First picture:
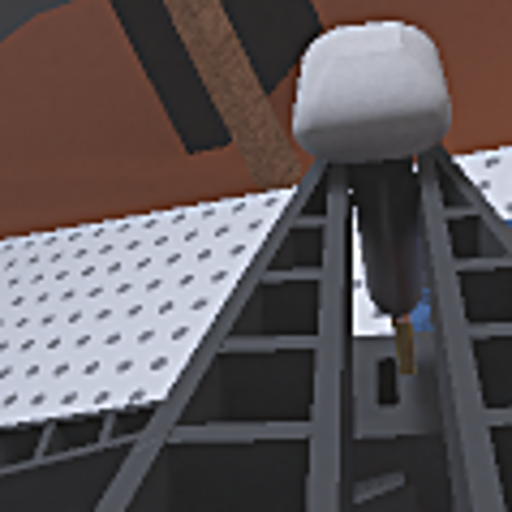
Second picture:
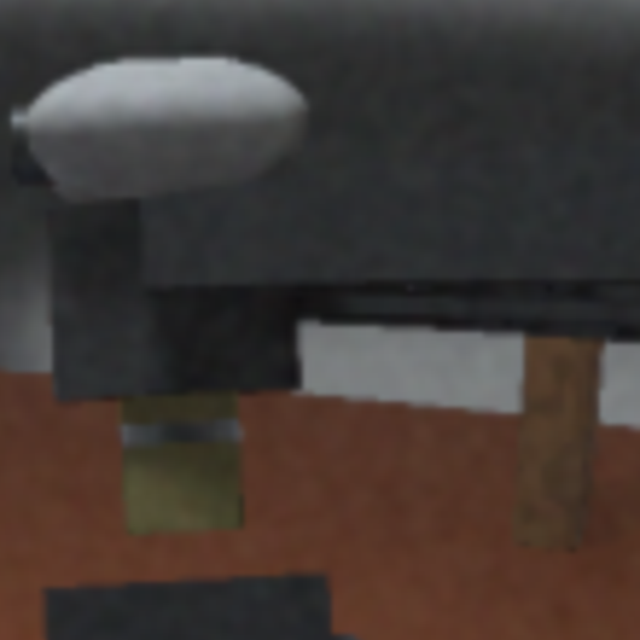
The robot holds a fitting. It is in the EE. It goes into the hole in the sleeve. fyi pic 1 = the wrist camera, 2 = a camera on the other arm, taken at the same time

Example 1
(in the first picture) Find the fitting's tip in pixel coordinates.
(406, 353)

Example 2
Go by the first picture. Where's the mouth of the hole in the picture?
(387, 381)

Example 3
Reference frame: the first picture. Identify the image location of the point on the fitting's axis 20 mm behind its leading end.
(388, 220)

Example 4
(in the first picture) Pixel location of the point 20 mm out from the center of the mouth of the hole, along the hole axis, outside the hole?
(378, 252)

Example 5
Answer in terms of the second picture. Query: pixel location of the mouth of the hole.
(185, 580)

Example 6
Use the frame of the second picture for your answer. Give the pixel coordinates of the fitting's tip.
(185, 531)

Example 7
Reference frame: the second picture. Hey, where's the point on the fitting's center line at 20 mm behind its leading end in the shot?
(174, 317)

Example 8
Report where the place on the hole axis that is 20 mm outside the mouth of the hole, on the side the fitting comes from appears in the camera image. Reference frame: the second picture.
(174, 363)

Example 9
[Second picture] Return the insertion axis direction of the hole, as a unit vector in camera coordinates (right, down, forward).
[0.05, 1.00, 0.04]

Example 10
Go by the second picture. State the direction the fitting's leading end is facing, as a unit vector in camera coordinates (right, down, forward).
[0.05, 0.99, 0.10]

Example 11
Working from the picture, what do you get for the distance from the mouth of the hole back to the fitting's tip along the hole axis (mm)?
4.6

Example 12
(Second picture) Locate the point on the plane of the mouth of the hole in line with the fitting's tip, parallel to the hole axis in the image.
(187, 581)

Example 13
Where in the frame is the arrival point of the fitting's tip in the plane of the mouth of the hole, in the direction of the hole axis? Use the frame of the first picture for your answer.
(408, 380)

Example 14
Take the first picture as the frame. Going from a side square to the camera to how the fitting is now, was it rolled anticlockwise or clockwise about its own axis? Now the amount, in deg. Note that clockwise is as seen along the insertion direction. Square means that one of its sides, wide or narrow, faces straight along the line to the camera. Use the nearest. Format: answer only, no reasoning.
2° clockwise

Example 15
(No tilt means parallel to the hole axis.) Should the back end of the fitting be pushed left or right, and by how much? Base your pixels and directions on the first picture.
Right, 4°

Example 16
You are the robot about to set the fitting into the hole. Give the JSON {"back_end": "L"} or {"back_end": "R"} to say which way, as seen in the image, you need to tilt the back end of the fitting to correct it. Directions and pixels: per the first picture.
{"back_end": "R"}

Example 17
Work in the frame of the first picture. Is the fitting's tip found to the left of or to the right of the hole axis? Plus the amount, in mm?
2.8 mm right

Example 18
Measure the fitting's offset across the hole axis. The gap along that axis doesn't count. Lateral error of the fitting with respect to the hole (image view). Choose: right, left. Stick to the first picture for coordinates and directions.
Right
